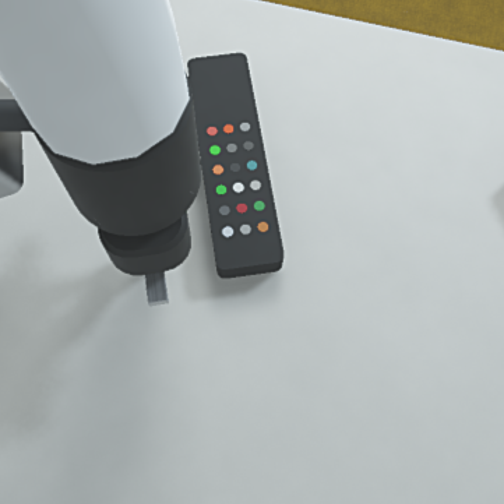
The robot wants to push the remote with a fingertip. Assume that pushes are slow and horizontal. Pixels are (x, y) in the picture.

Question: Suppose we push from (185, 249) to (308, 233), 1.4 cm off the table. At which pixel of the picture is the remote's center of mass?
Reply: (232, 159)

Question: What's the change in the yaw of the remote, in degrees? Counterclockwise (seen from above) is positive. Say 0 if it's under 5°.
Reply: 37
